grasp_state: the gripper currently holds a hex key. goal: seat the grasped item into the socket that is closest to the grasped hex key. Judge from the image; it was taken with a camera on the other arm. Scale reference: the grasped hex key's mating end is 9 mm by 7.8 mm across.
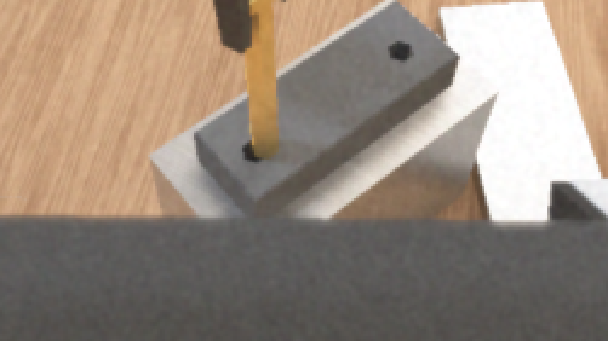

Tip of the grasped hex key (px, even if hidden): (265, 148)
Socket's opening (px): (255, 151)
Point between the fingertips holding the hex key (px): (258, 19)
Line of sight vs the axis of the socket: 31°
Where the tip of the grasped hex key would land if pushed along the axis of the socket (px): (265, 148)
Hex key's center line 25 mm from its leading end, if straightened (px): (264, 104)
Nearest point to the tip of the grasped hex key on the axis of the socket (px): (255, 150)
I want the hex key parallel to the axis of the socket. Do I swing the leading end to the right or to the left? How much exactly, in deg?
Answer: 1° left
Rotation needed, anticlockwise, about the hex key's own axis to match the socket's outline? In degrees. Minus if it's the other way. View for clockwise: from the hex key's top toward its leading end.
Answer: 0
